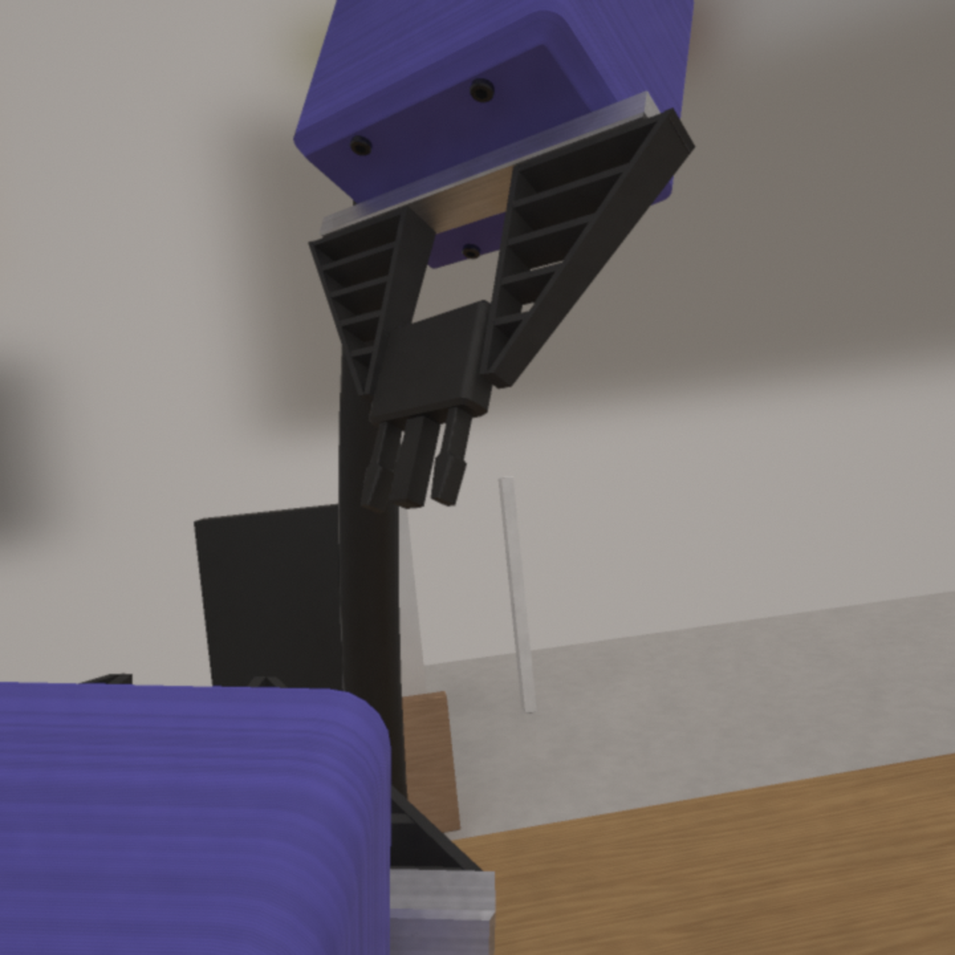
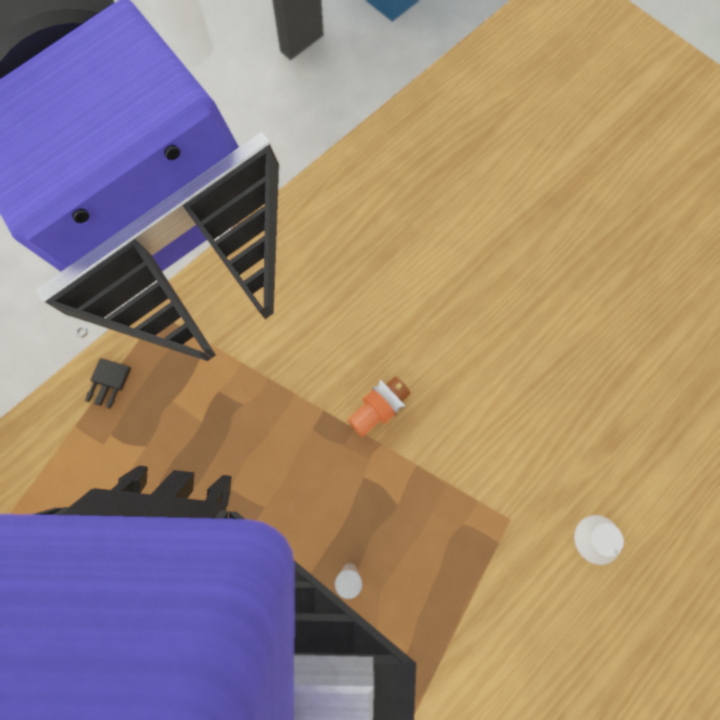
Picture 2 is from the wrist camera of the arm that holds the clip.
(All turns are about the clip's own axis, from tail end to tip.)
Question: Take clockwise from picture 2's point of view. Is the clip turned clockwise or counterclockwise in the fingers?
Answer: Clockwise
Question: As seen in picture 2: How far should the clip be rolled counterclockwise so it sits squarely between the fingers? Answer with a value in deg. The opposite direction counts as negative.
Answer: 5
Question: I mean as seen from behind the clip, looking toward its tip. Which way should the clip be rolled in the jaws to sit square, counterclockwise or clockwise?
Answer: Counterclockwise
